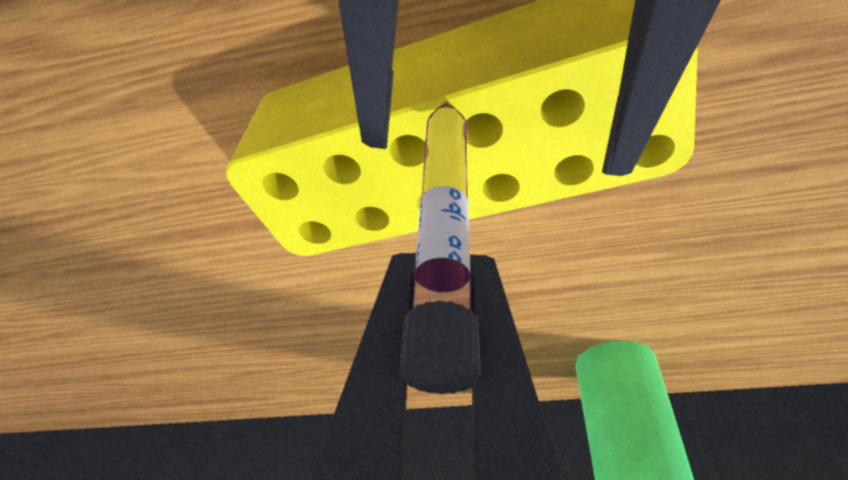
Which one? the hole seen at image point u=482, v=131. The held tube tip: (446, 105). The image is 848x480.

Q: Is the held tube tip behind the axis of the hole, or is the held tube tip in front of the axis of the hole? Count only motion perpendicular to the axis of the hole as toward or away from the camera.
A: In front

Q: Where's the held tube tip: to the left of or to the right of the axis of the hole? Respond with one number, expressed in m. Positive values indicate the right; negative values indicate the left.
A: -0.0136

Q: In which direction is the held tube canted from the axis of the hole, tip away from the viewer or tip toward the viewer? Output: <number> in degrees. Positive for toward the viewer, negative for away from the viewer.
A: 0

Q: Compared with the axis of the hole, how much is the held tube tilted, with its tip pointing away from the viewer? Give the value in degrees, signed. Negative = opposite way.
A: 0

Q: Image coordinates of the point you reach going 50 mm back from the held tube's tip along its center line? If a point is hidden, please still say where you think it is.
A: (444, 192)

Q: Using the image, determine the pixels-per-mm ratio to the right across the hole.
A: 2.5

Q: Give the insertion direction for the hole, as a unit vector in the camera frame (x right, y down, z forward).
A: [0.05, -0.73, 0.68]

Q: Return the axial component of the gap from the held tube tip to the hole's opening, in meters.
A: 0.0014 m

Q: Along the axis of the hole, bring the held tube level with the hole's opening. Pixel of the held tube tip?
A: (446, 103)

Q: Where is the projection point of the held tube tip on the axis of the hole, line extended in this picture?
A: (482, 133)
